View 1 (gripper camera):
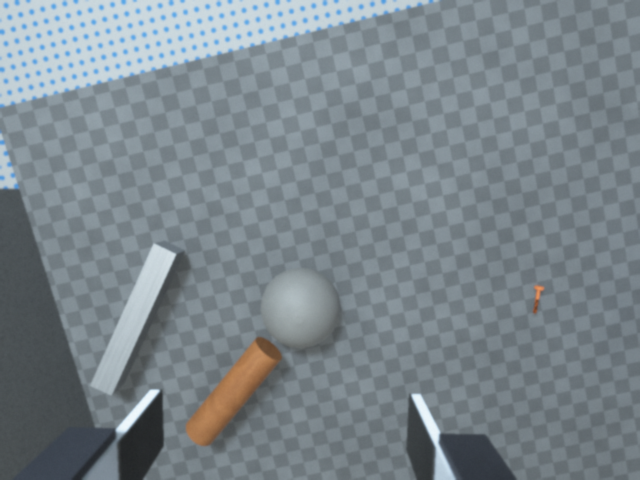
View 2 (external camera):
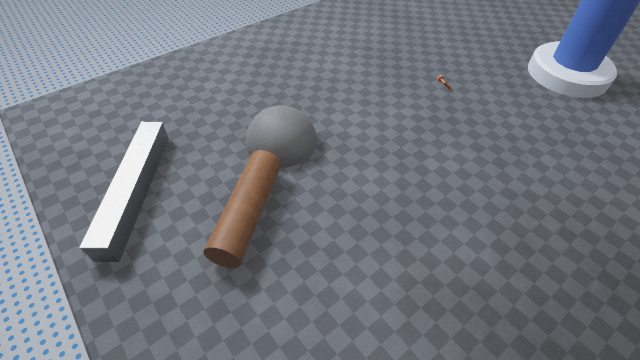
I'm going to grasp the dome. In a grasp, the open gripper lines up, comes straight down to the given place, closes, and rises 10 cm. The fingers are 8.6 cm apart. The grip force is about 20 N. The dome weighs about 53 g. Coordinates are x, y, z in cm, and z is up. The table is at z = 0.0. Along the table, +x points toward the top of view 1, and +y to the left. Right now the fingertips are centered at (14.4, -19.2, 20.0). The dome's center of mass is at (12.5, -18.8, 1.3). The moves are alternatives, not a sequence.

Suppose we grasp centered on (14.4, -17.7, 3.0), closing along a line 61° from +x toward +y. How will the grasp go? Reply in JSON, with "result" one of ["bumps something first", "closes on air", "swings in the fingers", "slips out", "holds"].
{"result": "slips out"}

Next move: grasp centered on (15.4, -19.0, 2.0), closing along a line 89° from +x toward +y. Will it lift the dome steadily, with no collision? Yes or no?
No
